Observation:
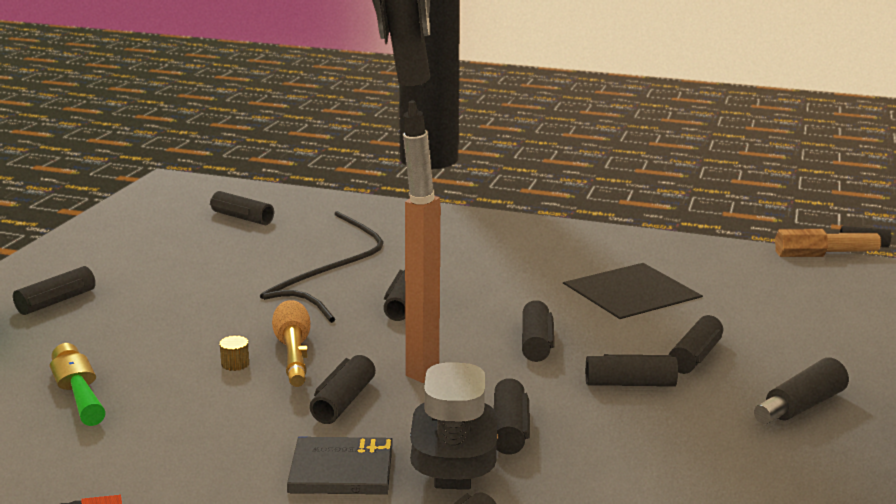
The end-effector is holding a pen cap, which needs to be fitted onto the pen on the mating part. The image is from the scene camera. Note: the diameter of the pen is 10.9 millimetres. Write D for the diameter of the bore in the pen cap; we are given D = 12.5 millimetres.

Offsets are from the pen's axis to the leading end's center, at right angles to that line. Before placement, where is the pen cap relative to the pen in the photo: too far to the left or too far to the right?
It's too far to the right.

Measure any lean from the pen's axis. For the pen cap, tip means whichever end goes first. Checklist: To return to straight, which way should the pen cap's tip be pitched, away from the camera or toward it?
The tip should be pitched 5° toward the camera.

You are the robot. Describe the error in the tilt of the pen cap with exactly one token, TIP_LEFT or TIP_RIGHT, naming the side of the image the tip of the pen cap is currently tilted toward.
TIP_RIGHT

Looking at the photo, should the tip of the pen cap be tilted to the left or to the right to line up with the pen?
To the left.

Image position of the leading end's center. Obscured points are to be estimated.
[414, 79]

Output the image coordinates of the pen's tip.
[411, 101]

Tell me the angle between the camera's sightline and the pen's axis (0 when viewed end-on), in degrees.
68°

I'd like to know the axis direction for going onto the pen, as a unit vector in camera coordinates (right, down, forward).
[0.08, 0.86, 0.50]

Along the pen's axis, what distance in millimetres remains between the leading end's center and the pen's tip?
12 mm

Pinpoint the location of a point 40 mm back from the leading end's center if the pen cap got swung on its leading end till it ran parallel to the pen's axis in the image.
[406, 1]

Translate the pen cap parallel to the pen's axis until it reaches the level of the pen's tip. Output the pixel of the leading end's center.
[416, 101]
